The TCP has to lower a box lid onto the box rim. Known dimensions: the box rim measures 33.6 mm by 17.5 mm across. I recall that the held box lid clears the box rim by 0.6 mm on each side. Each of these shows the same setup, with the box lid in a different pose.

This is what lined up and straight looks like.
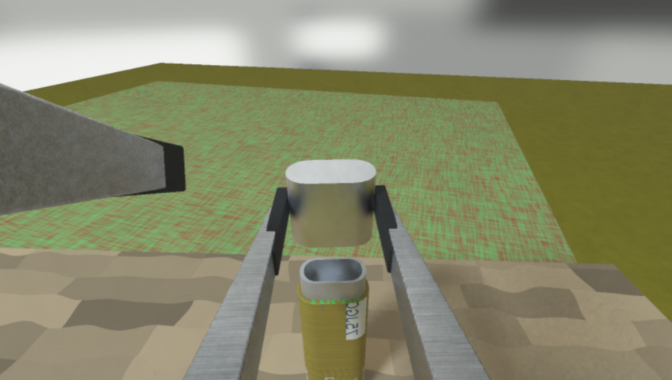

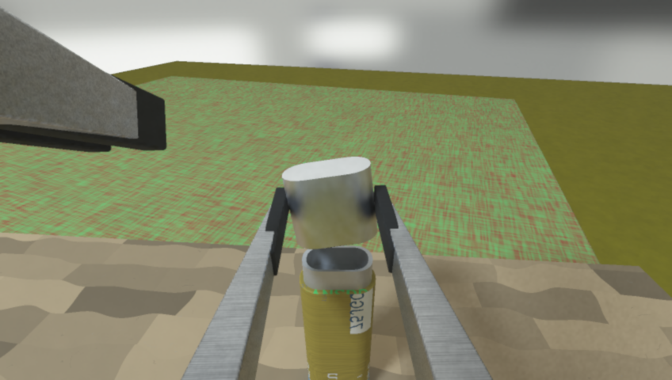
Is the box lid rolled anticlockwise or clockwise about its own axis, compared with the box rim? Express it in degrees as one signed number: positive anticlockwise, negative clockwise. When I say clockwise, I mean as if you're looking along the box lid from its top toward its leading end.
2
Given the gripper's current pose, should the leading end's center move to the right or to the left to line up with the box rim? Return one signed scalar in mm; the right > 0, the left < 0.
0.1
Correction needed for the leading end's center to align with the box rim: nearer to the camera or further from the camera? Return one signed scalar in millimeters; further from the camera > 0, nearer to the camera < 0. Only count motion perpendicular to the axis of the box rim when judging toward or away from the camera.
-2.5

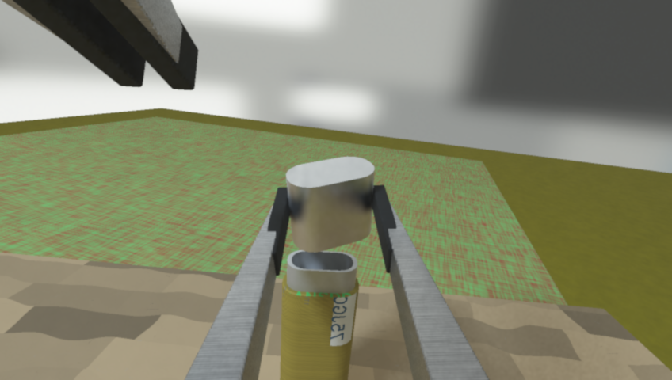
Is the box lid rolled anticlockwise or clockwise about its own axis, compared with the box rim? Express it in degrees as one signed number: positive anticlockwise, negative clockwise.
21
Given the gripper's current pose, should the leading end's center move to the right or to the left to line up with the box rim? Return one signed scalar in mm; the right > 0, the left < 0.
-3.5
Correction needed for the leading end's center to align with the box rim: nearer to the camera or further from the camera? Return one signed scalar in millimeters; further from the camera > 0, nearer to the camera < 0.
-1.8

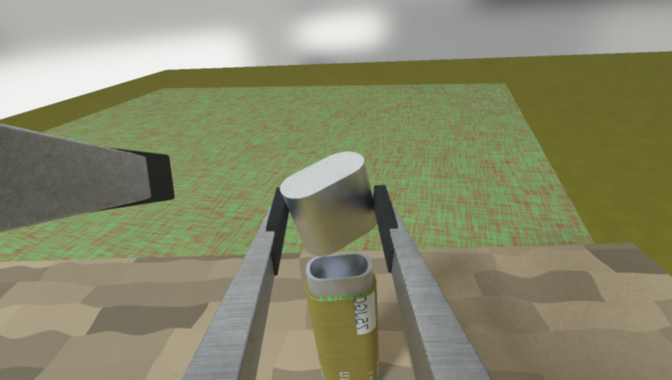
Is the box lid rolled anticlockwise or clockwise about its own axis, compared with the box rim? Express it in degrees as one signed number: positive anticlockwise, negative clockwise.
28
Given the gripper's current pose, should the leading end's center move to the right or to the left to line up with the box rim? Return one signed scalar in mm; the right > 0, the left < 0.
-3.1
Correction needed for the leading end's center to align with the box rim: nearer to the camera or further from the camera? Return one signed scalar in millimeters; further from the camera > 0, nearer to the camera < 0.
-0.6

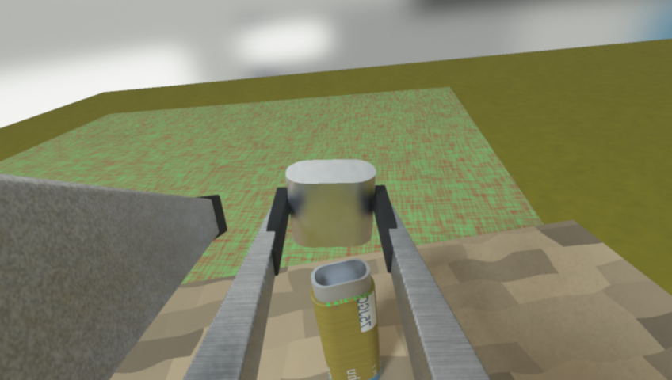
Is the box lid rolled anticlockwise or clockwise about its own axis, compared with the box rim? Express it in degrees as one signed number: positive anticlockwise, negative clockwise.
-9
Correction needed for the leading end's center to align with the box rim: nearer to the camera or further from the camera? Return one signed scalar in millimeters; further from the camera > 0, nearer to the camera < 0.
11.8

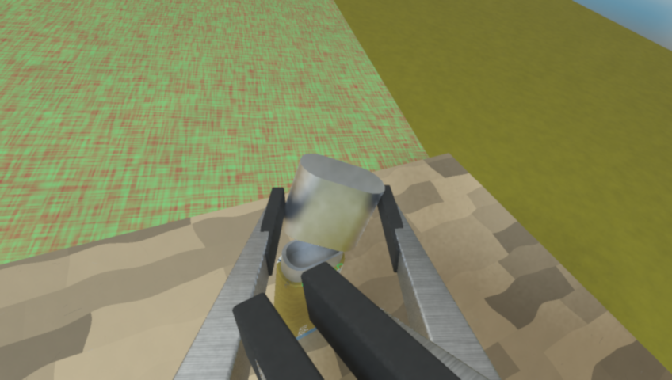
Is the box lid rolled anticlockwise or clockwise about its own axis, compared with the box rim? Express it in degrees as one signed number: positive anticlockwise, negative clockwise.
-34
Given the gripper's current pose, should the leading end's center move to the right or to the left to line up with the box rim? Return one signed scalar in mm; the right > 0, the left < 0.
-0.3

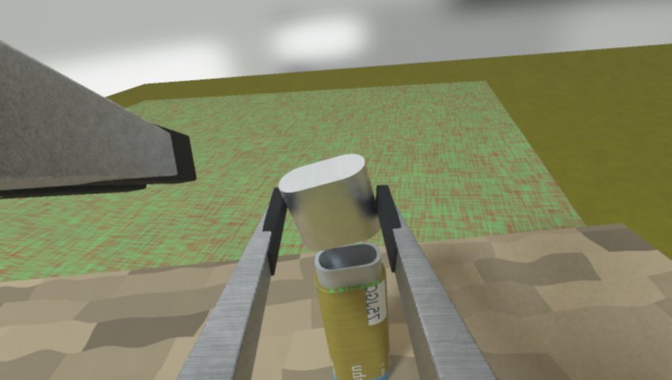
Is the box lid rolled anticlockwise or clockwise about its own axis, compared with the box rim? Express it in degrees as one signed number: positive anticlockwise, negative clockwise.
-4
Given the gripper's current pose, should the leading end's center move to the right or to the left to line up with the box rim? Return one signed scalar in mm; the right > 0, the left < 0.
1.0
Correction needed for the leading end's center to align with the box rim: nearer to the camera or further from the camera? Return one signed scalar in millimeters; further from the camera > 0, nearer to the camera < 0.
2.4

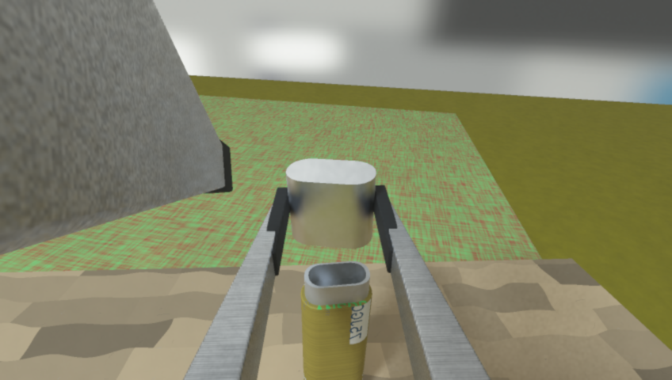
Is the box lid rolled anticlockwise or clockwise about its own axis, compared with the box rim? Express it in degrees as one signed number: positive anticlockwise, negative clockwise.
-17
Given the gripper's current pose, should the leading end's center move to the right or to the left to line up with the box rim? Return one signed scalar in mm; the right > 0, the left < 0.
3.2
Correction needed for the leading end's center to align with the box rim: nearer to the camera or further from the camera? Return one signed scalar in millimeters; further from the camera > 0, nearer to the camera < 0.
0.5
